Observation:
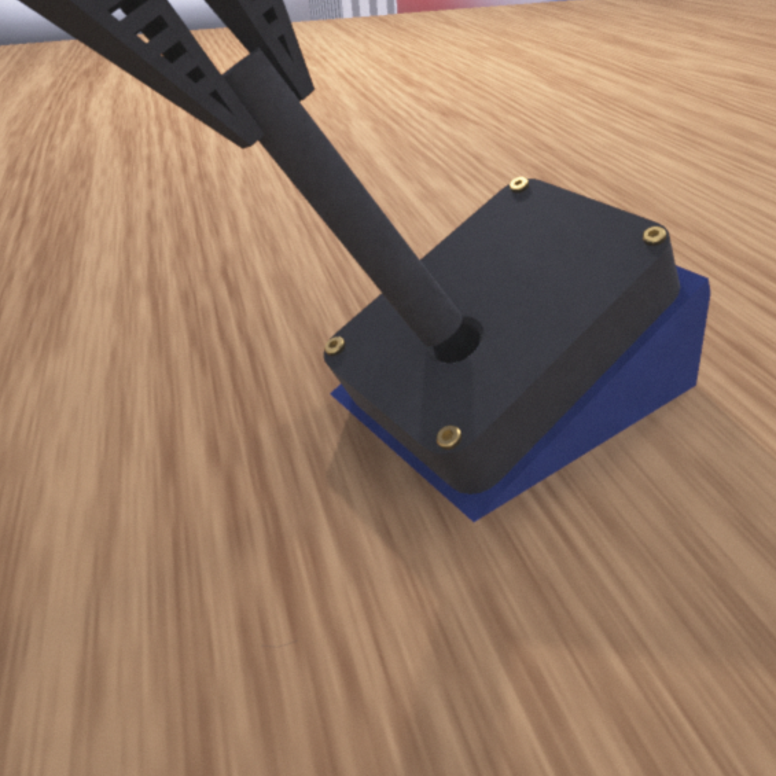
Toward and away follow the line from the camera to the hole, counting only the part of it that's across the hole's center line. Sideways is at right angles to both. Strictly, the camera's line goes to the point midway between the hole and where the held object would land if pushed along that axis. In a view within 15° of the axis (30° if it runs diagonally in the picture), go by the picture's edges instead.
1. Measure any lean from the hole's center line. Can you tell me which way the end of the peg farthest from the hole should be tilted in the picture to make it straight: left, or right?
Right
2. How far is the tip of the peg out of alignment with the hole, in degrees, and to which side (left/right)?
8 degrees, right
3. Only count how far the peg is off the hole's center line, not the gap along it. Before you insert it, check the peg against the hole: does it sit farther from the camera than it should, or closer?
Farther
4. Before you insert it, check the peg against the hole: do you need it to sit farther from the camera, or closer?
Closer
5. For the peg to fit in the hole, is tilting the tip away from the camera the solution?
Yes
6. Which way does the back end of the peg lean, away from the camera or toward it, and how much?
Away from the camera, 14 degrees.
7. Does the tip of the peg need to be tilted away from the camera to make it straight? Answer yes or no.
yes
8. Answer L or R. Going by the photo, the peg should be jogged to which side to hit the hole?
R
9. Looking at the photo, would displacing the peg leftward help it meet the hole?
No
